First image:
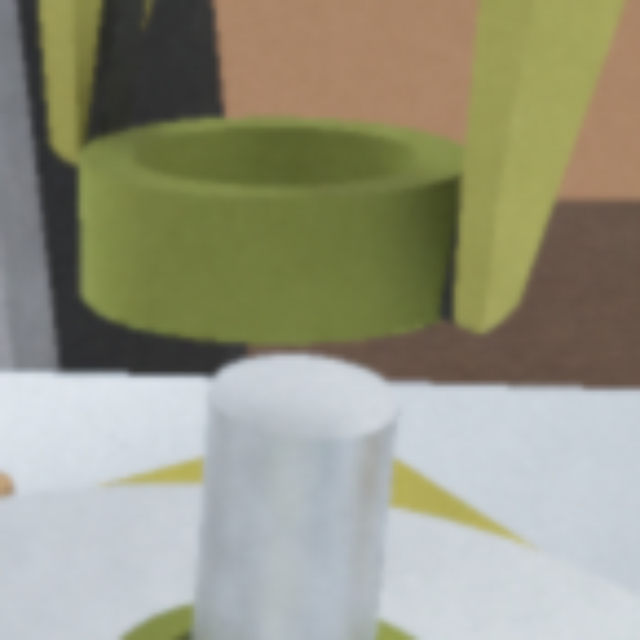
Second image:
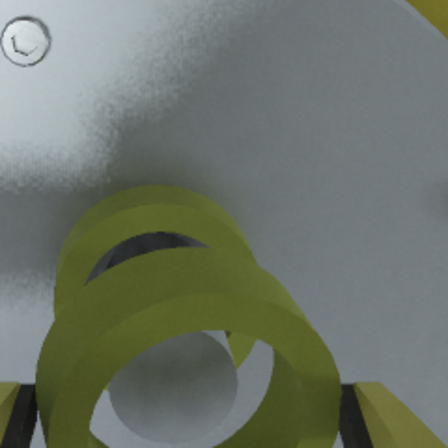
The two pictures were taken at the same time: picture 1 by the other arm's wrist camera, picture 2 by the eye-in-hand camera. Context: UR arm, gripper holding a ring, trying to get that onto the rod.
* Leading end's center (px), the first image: (276, 295)
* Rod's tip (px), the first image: (304, 396)
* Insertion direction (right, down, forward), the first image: [-0.08, 0.82, 0.57]
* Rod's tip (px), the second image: (173, 386)
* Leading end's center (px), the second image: (174, 374)
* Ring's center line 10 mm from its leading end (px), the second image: (197, 425)
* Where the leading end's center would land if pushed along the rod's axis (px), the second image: (167, 334)
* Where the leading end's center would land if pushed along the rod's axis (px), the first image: (266, 427)
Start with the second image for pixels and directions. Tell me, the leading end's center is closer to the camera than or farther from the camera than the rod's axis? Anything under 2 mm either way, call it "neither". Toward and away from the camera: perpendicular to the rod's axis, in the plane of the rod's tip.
Closer
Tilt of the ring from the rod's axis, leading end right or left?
Left
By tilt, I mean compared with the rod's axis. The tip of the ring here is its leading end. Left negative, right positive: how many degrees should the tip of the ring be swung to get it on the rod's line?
8°
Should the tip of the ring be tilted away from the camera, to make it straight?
Yes
